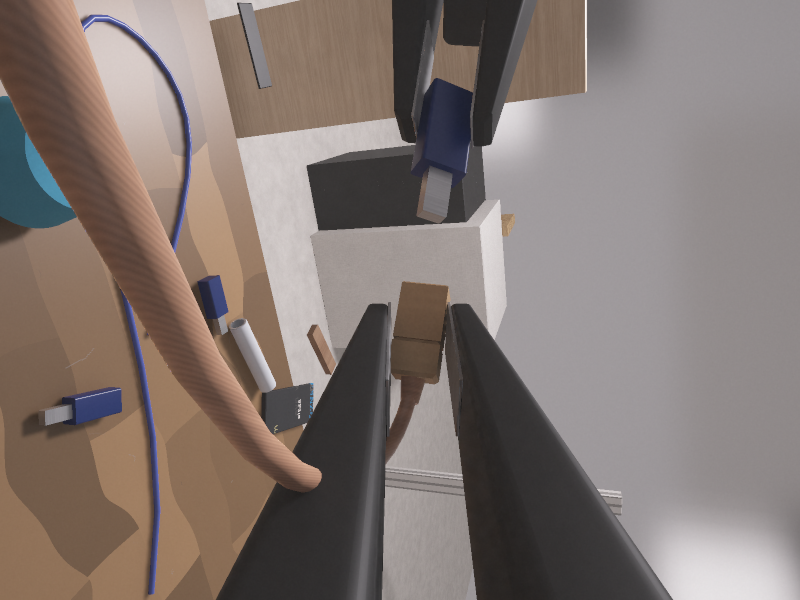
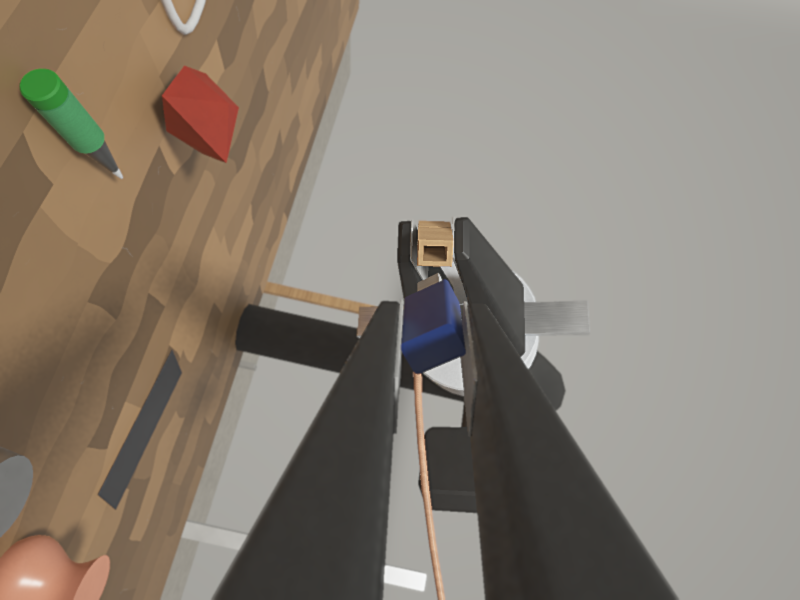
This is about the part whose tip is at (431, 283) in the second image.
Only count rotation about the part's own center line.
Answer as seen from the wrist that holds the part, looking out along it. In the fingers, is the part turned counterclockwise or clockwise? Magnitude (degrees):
counterclockwise, 28.8 degrees

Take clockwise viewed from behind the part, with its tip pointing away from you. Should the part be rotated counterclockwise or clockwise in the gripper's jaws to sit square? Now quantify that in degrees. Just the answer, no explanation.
clockwise, 28.8 degrees
